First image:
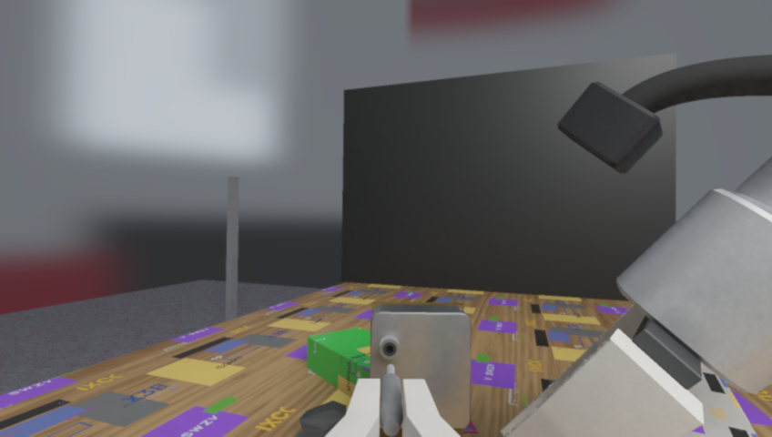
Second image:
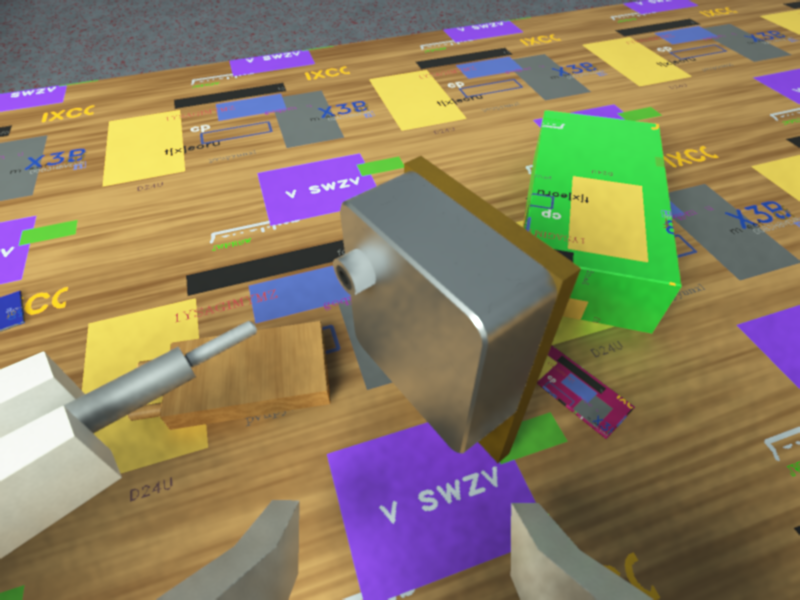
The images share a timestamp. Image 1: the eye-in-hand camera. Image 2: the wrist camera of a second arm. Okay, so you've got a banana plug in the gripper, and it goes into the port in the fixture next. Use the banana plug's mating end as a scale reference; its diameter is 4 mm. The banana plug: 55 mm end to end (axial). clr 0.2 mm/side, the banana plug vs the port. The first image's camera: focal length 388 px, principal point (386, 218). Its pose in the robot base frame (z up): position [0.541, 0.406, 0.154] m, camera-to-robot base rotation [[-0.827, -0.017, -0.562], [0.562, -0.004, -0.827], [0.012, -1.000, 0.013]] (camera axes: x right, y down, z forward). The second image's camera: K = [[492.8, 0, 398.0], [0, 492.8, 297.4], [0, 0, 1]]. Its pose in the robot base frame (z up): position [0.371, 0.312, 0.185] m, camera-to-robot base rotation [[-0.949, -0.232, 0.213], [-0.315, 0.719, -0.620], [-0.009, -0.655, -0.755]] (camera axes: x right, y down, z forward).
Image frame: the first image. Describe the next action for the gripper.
It's lined up and straight, so push it straight in.
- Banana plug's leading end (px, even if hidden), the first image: (390, 367)
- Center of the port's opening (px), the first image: (389, 349)
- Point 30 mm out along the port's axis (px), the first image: (390, 369)
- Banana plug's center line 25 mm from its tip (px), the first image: (390, 389)
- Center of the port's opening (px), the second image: (343, 277)
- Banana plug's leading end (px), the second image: (254, 326)
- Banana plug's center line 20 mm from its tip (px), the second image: (179, 366)
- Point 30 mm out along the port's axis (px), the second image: (246, 329)
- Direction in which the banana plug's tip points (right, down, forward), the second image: [0.80, -0.46, 0.39]
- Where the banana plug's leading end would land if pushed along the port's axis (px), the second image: (344, 278)
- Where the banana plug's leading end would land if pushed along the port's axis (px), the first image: (389, 349)
